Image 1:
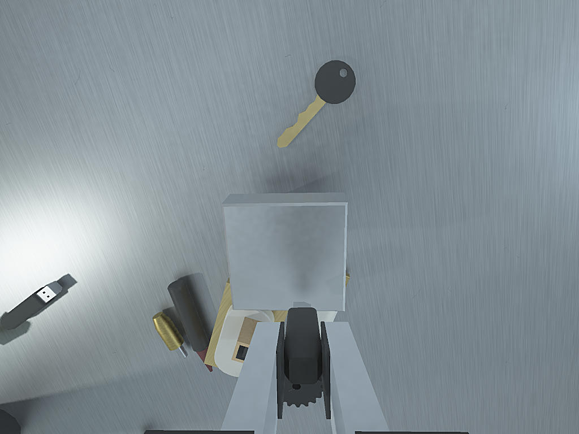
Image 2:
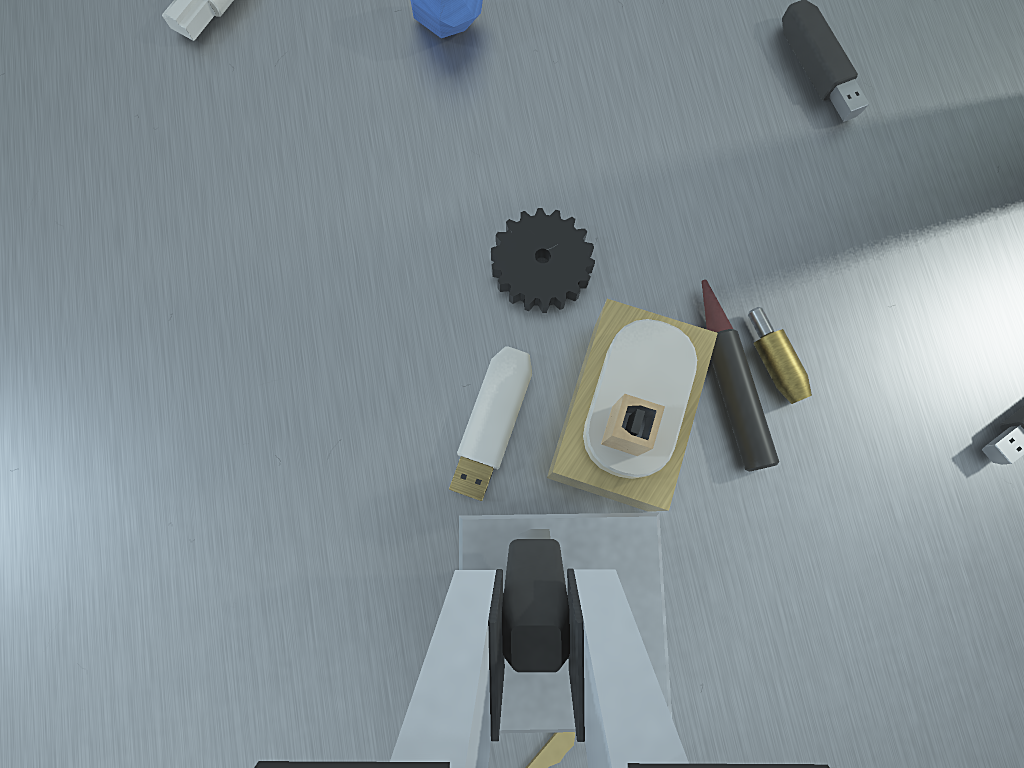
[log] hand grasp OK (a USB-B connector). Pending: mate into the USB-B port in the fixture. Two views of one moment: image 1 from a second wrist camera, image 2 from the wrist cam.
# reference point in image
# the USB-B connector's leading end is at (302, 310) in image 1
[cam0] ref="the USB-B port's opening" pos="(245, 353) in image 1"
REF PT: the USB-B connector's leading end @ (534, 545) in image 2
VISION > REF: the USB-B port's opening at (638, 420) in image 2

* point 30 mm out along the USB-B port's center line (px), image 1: (231, 405)
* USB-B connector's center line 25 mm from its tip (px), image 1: (302, 334)
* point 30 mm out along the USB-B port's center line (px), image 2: (667, 399)
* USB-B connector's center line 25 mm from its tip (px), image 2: (535, 585)
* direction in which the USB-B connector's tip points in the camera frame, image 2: [0.04, -0.08, 1.00]
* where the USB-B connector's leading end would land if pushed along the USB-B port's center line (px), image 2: (532, 543)
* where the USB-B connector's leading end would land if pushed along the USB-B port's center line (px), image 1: (302, 299)
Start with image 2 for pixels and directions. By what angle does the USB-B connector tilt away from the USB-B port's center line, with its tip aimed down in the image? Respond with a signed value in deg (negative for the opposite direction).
-16
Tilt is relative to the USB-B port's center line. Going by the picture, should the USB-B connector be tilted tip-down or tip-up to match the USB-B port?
tip-down
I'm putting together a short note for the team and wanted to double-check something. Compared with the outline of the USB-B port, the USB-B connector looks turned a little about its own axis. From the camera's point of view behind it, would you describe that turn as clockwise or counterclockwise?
Counterclockwise
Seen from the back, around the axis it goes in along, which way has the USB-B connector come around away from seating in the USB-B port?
Counterclockwise
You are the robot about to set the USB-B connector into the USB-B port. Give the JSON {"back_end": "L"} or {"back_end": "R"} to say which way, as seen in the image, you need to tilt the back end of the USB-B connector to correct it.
{"back_end": "R"}
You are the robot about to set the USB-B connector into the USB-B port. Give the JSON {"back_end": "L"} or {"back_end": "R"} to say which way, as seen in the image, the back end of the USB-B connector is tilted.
{"back_end": "L"}
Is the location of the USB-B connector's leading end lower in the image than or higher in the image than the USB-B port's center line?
lower
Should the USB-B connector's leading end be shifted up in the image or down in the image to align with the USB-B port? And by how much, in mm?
31.5 mm up
